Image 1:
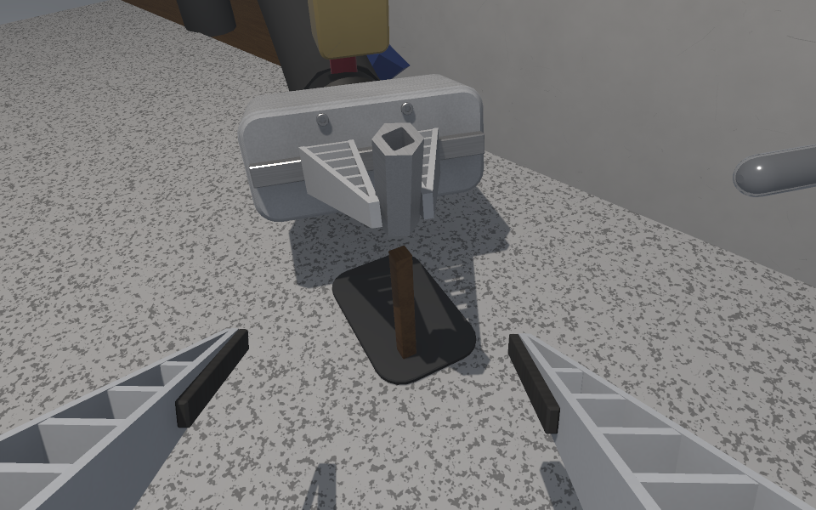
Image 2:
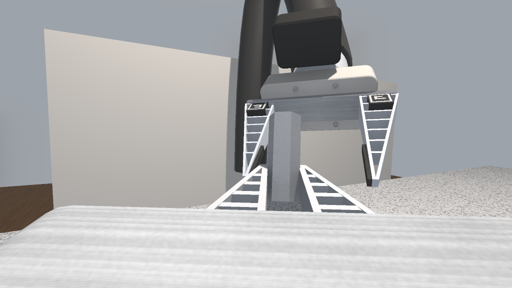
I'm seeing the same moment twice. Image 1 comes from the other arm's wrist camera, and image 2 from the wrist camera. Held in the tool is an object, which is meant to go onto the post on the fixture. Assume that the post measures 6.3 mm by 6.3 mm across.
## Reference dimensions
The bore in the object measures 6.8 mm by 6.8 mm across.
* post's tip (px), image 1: (400, 253)
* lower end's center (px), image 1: (398, 221)
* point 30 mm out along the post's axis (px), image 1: (395, 179)
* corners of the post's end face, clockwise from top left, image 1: (388, 251), (404, 245), (412, 255), (396, 261)
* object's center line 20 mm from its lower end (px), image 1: (398, 181)
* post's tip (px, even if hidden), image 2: (282, 230)
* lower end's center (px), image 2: (282, 201)
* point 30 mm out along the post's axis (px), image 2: (284, 160)
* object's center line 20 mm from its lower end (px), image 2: (283, 153)
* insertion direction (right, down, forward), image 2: [-0.02, 1.00, 0.09]
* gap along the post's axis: 13 mm
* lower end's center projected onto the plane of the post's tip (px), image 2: (281, 231)
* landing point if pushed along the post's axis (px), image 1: (400, 251)
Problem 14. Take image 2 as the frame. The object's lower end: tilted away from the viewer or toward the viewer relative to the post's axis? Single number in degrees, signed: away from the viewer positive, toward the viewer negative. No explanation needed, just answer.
-15
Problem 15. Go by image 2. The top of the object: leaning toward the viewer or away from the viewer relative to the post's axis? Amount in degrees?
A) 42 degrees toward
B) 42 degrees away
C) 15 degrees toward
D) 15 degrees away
D
